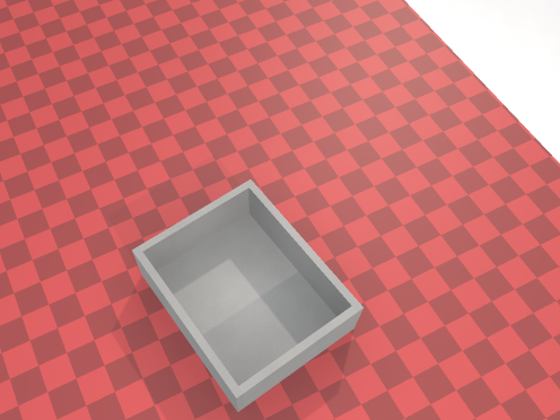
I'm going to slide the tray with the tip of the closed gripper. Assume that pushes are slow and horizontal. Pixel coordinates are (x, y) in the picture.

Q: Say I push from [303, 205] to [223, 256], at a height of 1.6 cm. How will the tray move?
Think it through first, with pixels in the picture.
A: In the picture, it goes mostly left.
The center of mass is at [244, 293]. Projected to the push's height, it's at [244, 288].
The push's line passes above the center of mass.
Pushing left, above the center of mass, turns it counterclockwise.
Answer: It slides, and turns counterclockwise by about 30° (seen from above).
